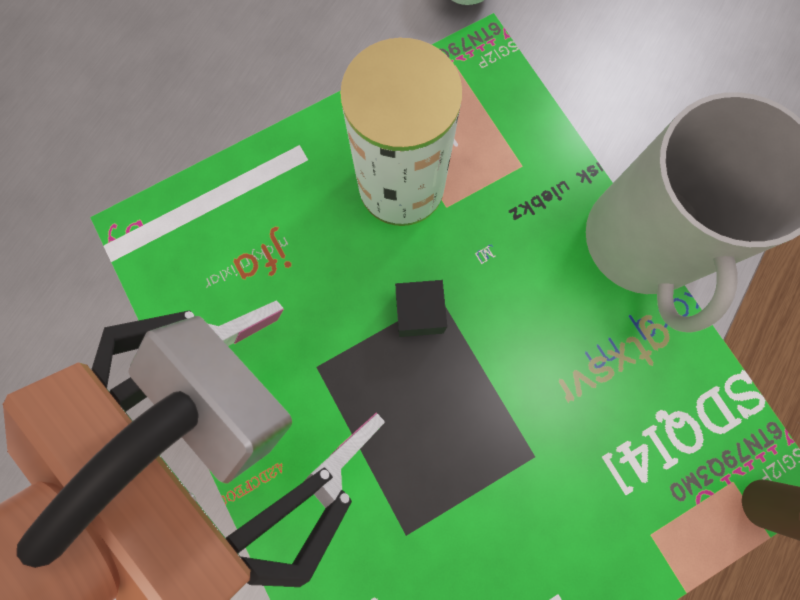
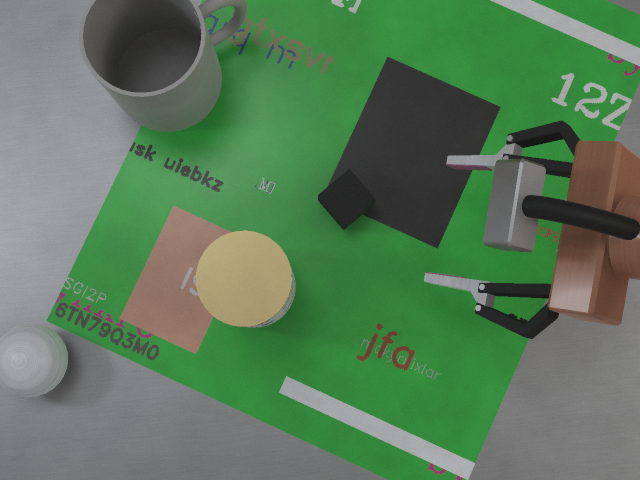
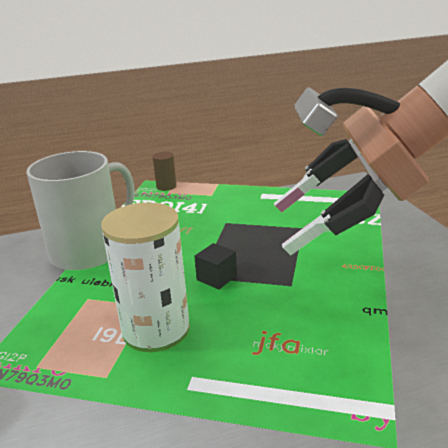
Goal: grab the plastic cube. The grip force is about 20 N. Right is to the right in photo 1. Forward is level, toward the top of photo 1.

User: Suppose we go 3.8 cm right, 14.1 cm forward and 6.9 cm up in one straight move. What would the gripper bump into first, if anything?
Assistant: Nothing
